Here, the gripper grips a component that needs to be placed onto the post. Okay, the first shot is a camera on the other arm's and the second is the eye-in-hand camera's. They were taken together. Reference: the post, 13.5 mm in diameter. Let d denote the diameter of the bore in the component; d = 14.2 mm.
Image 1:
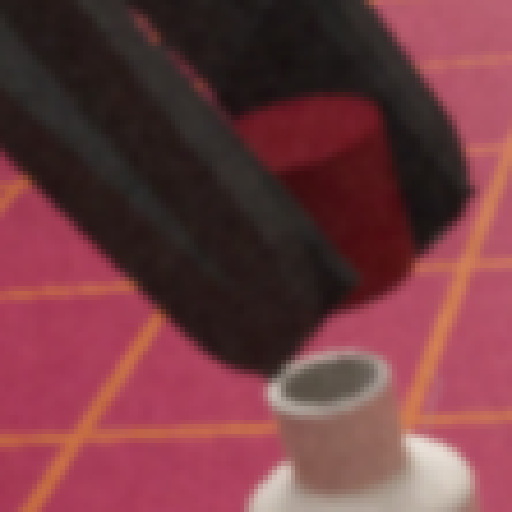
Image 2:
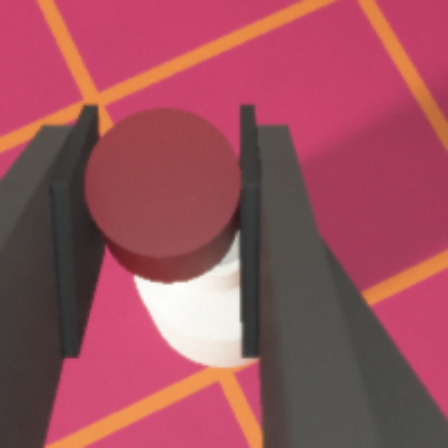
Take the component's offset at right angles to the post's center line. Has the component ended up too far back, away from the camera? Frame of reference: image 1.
Yes

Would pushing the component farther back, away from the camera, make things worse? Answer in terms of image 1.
Yes

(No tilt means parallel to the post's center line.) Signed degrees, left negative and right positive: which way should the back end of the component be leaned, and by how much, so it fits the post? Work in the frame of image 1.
+2.4°

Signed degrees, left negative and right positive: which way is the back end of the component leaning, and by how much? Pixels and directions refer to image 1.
-2.4°

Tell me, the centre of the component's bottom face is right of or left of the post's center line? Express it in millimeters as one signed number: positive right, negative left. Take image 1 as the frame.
3

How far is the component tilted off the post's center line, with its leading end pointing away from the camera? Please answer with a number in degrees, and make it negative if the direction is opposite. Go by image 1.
0.3
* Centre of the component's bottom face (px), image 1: (334, 279)
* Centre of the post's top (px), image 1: (328, 380)
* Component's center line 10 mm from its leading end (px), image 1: (306, 186)
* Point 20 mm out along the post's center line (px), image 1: (280, 195)
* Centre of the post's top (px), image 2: (215, 227)
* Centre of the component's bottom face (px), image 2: (170, 216)
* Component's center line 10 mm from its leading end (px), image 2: (165, 193)
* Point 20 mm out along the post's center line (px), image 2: (207, 180)
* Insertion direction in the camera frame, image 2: [0.03, 0.32, 0.95]
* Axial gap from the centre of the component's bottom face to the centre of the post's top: 9 mm
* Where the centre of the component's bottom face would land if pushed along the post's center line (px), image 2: (175, 234)
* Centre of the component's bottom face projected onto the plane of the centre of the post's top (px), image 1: (352, 356)
